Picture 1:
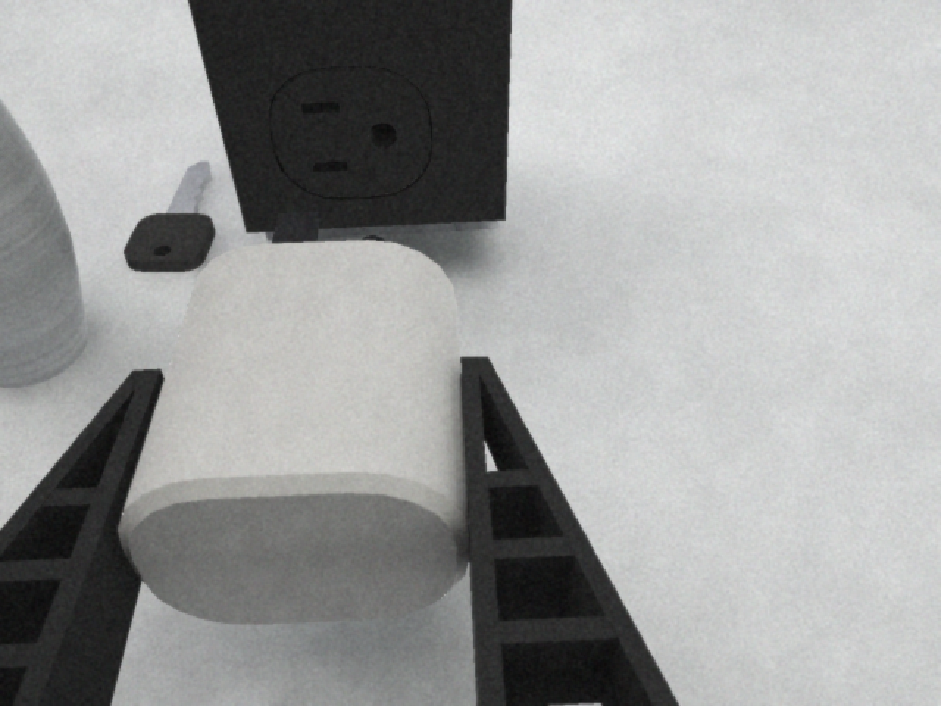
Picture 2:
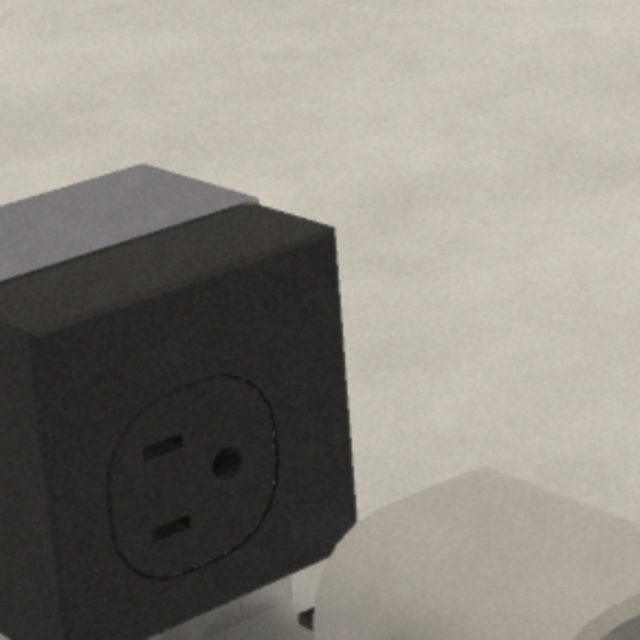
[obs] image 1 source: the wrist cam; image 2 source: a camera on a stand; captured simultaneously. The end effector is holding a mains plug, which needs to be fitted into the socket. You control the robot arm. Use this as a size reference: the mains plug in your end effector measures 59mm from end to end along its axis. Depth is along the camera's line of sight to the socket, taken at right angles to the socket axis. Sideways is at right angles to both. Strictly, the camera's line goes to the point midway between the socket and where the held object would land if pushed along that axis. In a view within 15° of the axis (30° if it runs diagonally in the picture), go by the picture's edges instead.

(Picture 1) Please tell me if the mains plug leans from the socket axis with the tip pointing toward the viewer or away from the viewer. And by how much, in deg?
1° away

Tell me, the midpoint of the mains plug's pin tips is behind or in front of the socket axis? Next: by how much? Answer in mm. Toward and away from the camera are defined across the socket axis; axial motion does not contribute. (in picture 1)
0 mm

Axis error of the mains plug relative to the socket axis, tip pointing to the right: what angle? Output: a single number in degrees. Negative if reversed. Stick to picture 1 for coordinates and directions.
2

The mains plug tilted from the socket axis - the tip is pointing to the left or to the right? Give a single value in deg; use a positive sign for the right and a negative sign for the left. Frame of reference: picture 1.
2
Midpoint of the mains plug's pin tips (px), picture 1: [337, 246]
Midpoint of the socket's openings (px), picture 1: [352, 137]
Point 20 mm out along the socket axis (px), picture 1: [348, 197]
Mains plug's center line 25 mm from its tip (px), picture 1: [324, 353]
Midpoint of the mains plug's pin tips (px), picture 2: [340, 552]
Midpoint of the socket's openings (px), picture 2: [195, 477]
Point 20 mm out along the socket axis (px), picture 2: [282, 518]
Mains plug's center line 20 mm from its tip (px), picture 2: [441, 599]
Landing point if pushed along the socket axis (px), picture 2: [187, 480]
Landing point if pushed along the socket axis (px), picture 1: [344, 137]

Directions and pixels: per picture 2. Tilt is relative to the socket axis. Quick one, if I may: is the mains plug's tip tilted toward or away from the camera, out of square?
Away
